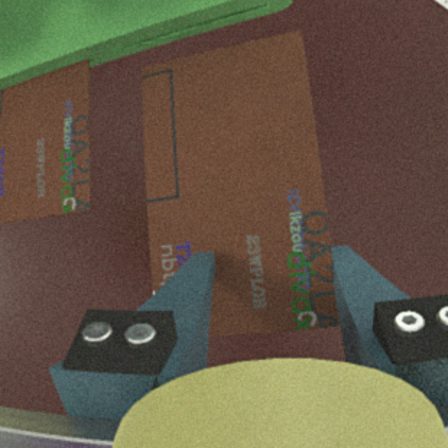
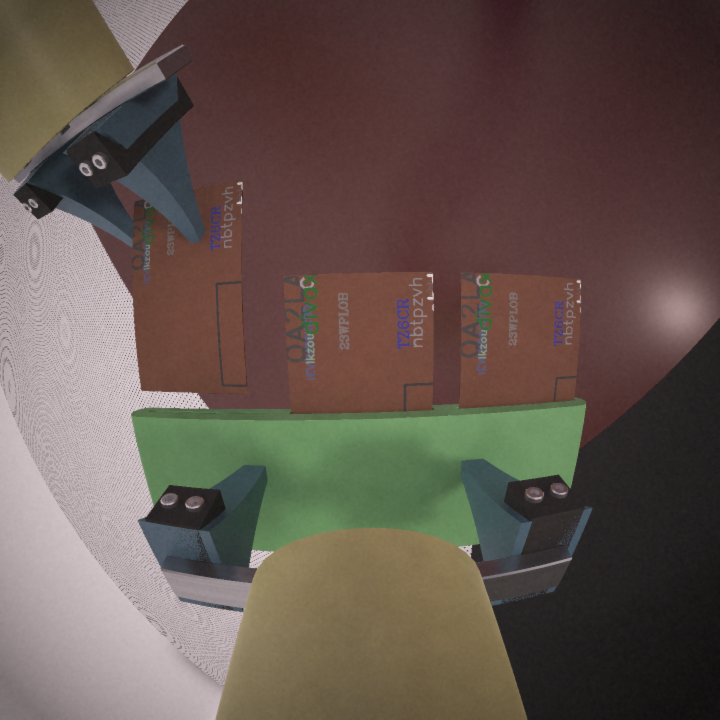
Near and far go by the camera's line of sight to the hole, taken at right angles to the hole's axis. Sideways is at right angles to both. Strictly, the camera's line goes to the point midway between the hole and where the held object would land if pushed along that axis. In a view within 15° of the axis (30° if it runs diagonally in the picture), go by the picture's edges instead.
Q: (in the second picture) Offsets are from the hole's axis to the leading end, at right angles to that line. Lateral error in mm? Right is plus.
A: -4 mm
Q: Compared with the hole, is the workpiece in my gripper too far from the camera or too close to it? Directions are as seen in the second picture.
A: It's too far from the camera.
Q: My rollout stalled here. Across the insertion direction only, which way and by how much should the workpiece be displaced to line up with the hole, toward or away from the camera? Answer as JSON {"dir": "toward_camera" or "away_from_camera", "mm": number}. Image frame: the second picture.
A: {"dir": "toward_camera", "mm": 9}
